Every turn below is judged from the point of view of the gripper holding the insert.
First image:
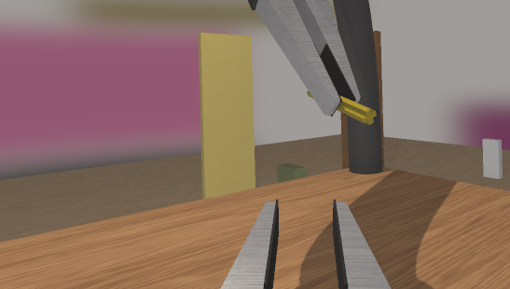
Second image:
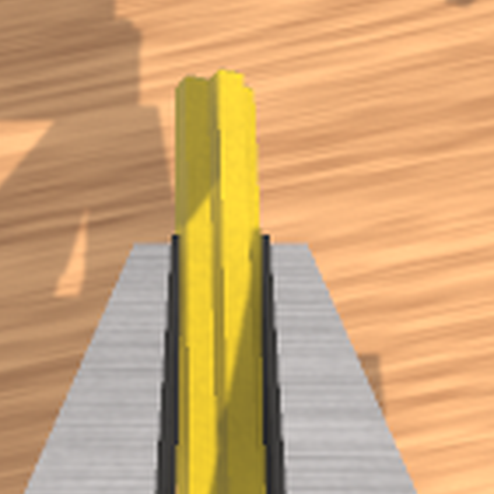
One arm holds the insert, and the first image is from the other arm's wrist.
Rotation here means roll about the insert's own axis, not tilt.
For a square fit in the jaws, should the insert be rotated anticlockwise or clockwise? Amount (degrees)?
25° anticlockwise

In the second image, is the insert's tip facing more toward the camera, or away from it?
Away
